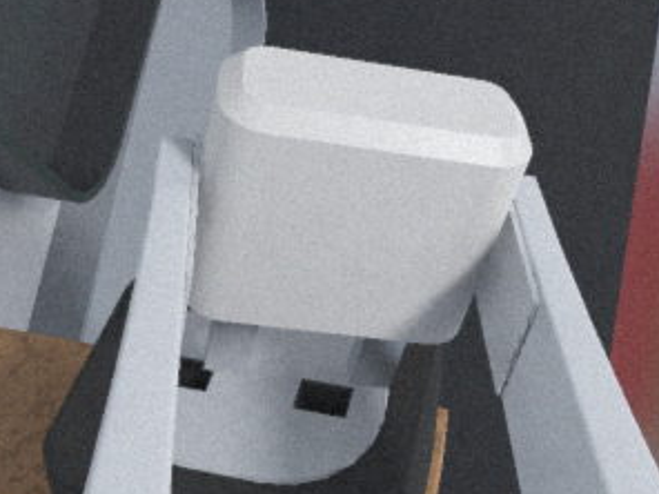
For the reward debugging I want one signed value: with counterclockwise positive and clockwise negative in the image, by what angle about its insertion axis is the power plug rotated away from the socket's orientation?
16°

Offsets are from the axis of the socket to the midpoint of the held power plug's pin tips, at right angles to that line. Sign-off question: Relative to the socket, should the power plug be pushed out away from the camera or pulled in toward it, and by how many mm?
Out away from the camera, 1.5 mm

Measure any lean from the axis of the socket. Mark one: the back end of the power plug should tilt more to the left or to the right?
left

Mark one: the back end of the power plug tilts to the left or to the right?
right

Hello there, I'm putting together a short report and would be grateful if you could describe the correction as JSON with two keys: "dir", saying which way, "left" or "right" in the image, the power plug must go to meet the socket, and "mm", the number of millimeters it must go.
{"dir": "left", "mm": 6.5}

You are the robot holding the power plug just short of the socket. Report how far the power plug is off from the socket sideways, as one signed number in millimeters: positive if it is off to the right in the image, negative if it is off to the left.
+6.5 mm
